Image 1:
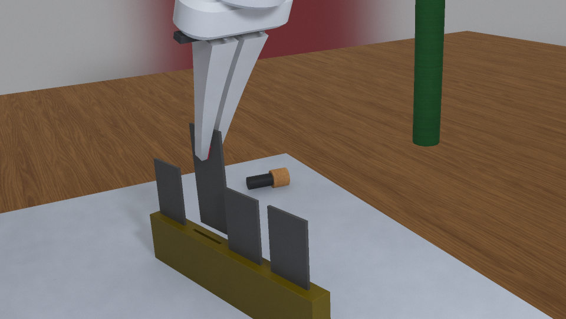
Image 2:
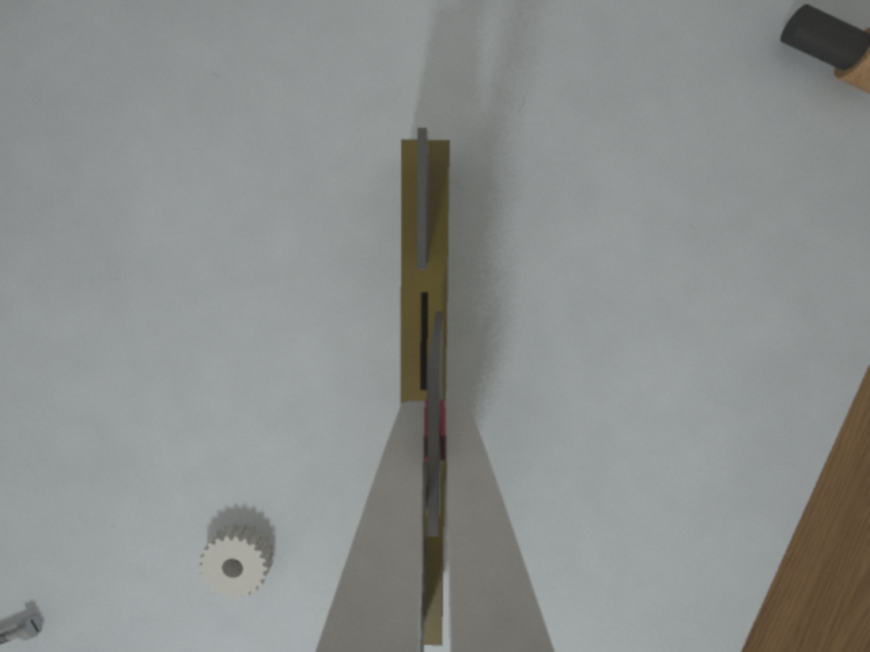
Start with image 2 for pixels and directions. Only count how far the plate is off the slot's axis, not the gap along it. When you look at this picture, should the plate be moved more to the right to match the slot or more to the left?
left
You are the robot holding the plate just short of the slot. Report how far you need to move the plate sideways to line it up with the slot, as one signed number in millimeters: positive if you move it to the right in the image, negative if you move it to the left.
-6 mm
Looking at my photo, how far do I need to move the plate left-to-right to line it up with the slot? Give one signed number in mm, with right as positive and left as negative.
-6 mm
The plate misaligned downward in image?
Yes
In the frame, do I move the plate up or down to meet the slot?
up
